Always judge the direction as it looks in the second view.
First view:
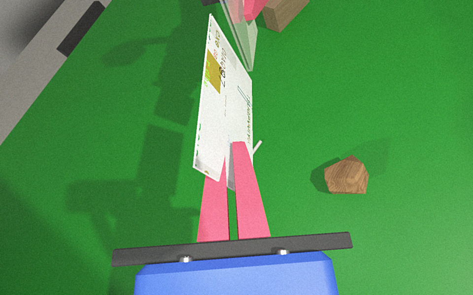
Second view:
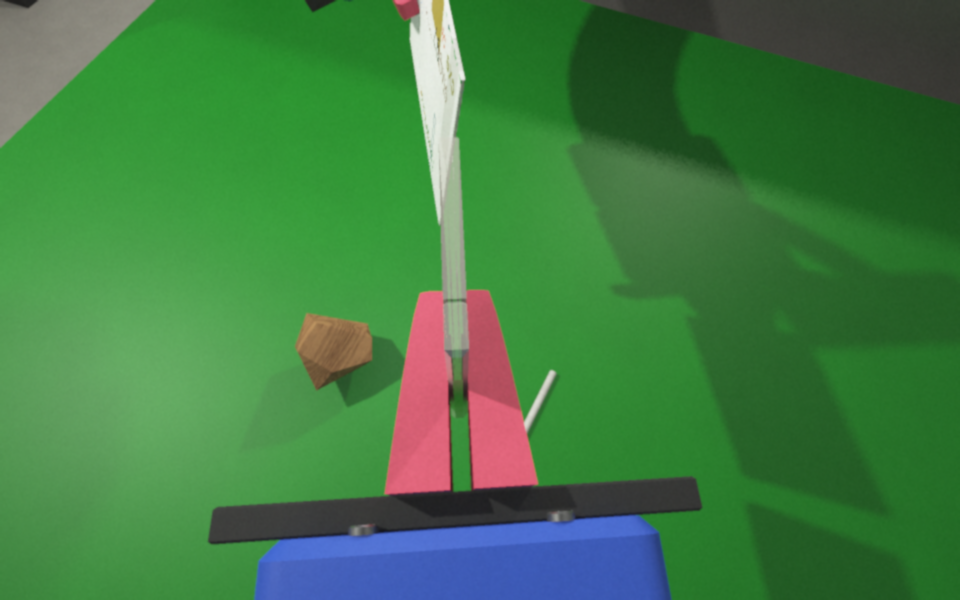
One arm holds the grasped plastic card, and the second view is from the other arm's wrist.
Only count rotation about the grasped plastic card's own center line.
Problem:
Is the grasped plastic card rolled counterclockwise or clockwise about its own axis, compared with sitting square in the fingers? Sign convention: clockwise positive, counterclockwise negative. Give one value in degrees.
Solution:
+26
